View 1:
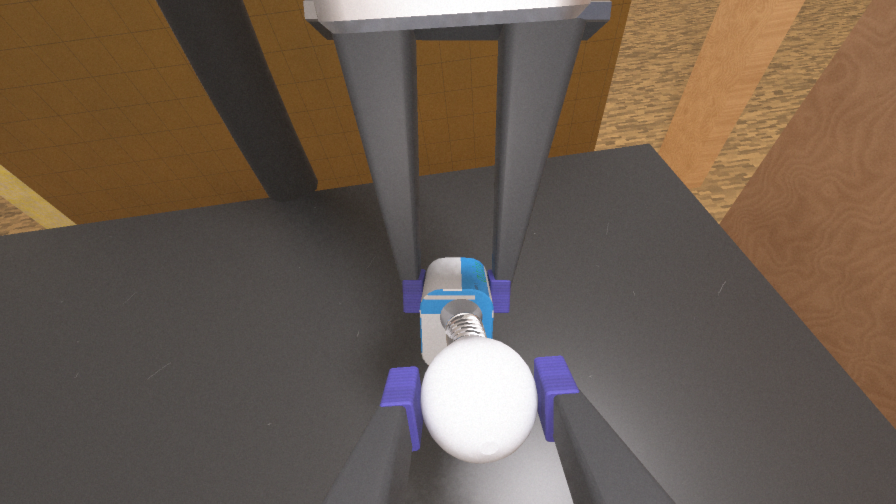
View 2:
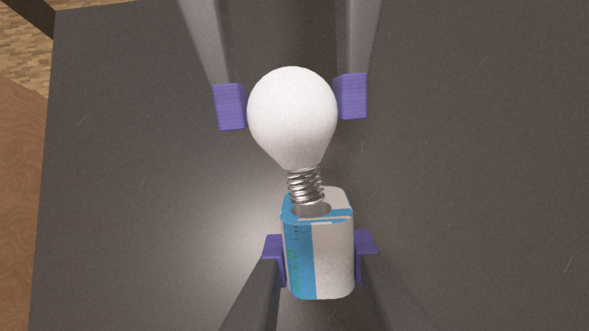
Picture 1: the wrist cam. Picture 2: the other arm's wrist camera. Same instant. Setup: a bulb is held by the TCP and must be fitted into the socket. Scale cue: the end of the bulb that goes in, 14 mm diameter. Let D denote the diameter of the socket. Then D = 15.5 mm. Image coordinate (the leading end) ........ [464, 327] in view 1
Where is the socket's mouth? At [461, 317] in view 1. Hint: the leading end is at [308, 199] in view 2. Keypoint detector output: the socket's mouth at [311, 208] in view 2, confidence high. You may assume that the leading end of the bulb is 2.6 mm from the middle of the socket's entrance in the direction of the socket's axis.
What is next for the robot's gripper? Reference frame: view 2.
Swing the bulb's back end 5.7° right and 3.1° toward the camera, pivoting on its leading end. Move the bulb 0.09 cm right and 0.26 cm toward the camera. Then push it straight in.
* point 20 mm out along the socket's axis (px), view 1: [462, 351]
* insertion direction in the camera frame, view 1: [0.00, -0.36, 0.93]
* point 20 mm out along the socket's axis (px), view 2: [307, 157]
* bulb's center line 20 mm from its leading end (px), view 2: [298, 149]
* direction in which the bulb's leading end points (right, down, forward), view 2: [0.18, 0.96, 0.21]
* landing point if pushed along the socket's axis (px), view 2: [308, 205]
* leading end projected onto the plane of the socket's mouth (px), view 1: [463, 323]
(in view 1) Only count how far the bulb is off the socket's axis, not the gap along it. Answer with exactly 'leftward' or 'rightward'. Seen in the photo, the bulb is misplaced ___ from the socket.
rightward
